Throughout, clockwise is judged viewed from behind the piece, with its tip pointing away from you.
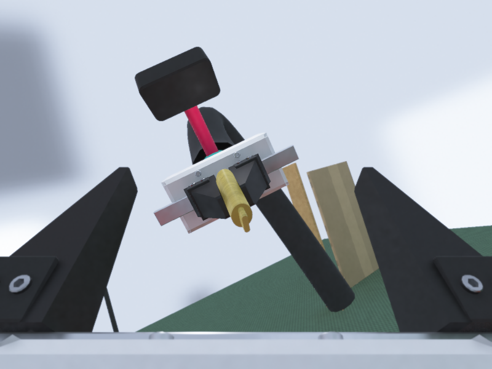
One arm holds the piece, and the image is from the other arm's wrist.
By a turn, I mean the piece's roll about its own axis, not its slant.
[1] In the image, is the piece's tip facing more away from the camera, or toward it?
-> toward
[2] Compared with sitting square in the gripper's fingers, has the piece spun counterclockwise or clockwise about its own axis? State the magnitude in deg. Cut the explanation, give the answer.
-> counterclockwise, 11°
